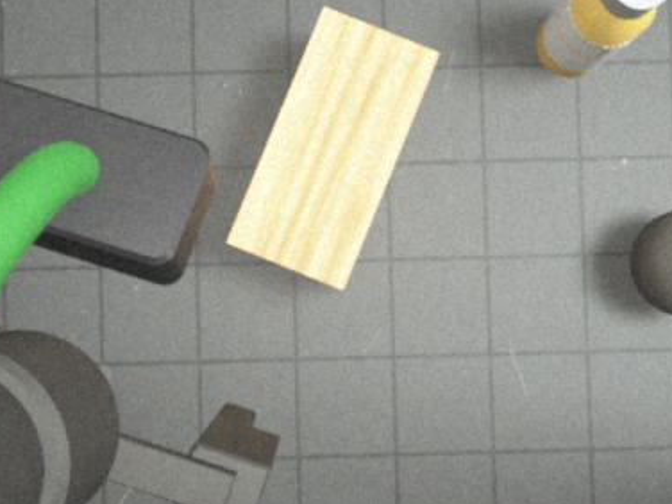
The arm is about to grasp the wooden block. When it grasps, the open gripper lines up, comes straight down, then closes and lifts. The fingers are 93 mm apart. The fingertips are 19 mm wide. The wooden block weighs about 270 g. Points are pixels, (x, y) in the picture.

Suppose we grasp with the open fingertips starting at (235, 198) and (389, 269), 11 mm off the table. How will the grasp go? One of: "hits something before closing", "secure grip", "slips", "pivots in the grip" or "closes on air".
secure grip
